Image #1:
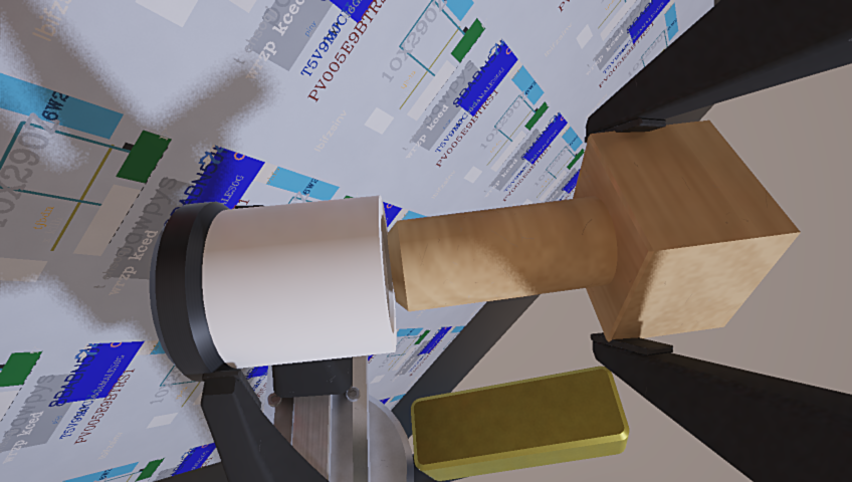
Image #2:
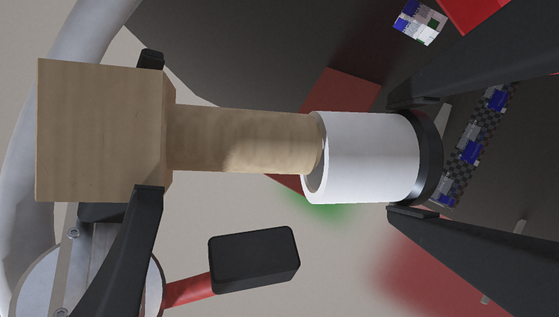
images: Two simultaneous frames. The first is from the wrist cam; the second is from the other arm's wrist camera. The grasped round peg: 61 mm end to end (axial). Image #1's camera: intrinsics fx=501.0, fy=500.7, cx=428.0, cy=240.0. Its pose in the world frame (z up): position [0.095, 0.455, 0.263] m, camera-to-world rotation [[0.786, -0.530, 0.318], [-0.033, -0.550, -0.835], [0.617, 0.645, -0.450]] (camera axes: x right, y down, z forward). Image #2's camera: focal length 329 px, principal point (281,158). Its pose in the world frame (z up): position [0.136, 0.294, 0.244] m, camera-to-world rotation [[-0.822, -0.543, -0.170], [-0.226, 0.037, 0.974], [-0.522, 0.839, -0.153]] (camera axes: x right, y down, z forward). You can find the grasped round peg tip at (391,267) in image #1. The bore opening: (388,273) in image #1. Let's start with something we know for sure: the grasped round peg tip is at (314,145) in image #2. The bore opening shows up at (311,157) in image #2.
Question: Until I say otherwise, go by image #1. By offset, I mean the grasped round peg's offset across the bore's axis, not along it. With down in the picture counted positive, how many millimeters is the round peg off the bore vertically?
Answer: -0.9 mm
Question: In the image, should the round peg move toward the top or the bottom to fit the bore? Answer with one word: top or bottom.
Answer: bottom
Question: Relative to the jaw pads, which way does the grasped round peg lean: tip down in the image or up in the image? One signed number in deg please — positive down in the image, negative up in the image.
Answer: 6
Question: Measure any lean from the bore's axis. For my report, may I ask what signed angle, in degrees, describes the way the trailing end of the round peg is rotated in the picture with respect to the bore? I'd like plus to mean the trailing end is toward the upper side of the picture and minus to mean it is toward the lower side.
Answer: +2°
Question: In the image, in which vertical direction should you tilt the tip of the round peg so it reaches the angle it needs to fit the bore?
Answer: Up
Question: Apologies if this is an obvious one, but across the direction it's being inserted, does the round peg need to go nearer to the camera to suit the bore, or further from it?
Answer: nearer
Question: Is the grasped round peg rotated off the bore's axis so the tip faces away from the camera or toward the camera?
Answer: Toward
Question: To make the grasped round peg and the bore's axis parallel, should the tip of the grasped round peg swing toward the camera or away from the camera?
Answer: Away
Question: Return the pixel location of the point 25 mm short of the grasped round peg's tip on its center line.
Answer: (529,249)
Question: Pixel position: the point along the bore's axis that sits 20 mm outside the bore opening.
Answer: (506,261)
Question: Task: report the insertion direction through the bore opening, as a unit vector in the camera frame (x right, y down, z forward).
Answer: [-1.00, 0.10, -0.02]
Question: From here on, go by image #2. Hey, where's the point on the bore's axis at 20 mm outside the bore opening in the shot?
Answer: (240,157)
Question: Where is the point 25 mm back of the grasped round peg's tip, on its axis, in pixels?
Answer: (221,139)
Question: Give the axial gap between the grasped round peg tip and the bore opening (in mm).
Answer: 0.4
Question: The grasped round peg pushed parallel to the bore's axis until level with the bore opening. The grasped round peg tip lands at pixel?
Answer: (316,145)
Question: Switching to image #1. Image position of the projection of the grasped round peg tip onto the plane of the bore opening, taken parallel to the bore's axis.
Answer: (389,267)
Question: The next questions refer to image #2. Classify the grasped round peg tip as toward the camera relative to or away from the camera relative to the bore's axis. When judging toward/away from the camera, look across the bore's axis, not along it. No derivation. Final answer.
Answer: Toward
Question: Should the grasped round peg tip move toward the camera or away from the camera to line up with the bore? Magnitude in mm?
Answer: 3.5 mm away
